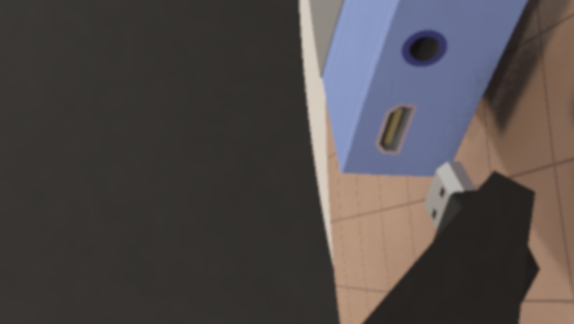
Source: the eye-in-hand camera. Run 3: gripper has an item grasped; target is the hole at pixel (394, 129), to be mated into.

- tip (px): (439, 186)
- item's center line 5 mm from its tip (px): (450, 205)
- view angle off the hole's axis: 49°
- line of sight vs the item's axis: 54°
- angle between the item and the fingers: 46°
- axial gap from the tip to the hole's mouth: 23 mm
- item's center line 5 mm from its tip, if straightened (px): (447, 206)
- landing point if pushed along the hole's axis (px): (411, 103)

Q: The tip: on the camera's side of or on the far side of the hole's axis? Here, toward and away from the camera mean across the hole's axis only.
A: camera's side

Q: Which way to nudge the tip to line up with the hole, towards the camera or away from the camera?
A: away

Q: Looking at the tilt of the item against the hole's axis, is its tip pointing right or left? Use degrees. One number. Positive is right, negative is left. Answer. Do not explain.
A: -7

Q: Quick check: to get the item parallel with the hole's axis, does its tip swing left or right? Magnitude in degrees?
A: right, 7°
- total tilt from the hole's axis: 7°
